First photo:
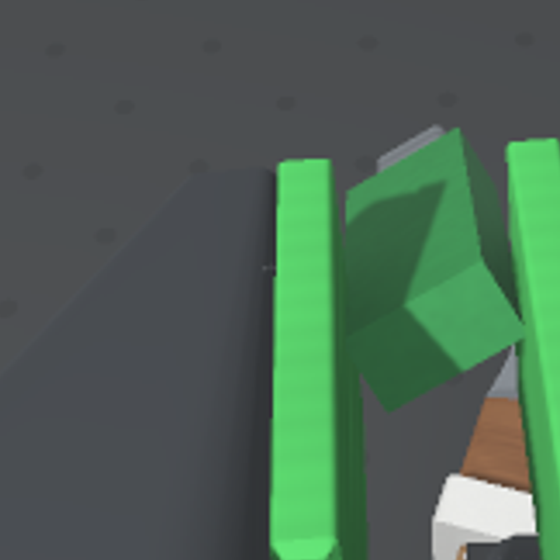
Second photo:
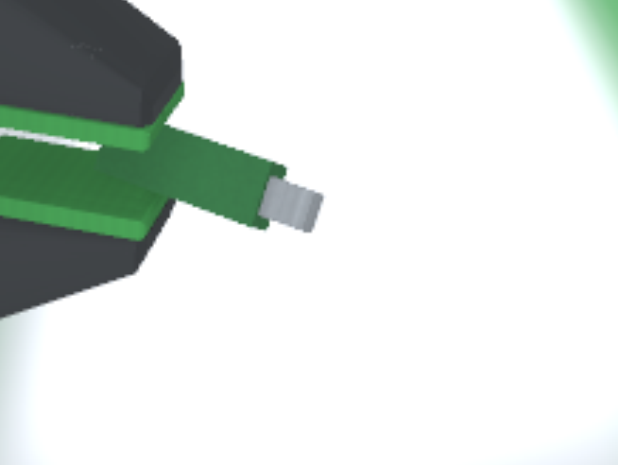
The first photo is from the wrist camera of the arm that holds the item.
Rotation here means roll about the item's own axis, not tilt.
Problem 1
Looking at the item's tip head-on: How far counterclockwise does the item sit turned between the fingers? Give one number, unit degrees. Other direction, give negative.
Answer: -26
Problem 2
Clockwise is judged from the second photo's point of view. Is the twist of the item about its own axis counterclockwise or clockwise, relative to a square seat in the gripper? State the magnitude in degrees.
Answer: clockwise, 26 degrees
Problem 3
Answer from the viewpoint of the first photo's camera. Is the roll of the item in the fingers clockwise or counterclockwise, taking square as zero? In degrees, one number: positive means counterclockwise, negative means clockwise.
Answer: 26
